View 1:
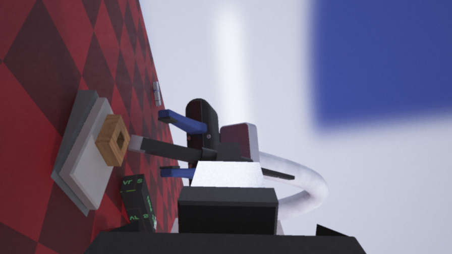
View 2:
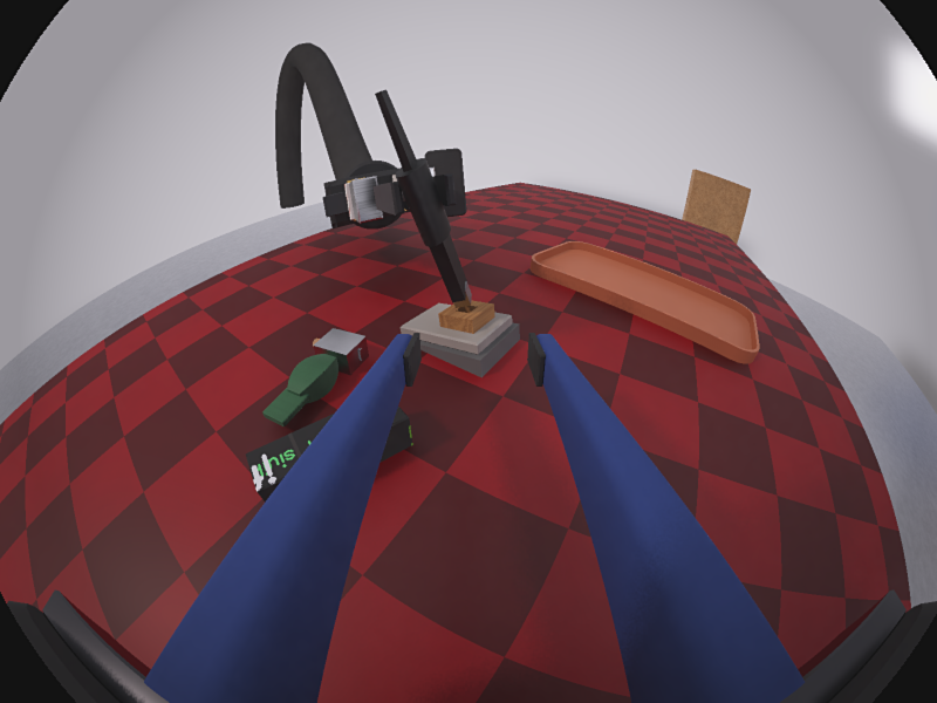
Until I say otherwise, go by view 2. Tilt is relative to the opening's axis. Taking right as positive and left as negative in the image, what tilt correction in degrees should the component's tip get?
-11°

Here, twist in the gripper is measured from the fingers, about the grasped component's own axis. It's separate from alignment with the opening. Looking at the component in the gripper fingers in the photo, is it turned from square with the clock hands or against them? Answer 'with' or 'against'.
with

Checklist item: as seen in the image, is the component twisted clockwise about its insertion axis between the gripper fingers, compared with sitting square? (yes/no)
Yes

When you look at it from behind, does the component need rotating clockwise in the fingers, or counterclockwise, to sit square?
counterclockwise

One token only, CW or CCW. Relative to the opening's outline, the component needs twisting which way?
CW

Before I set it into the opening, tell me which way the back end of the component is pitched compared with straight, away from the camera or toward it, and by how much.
Toward the camera by 17°

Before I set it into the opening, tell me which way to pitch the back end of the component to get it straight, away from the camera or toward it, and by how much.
Away from the camera by 17°

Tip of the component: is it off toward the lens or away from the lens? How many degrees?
Away from the lens, 17°
